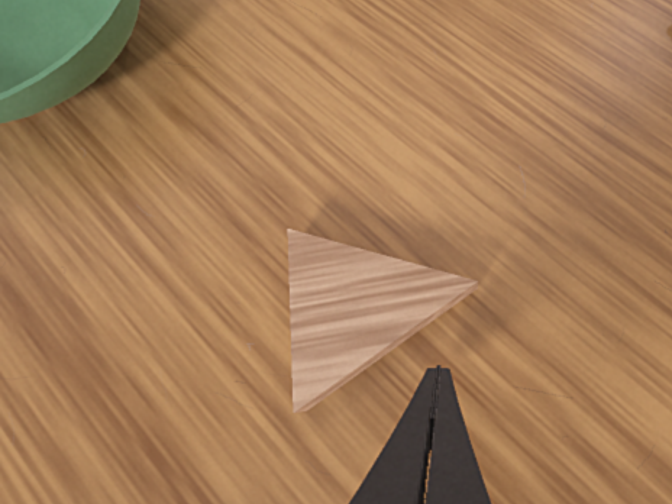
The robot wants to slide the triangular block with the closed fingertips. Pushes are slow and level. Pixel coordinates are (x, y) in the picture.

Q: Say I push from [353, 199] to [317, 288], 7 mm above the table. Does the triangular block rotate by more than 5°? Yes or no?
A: Yes
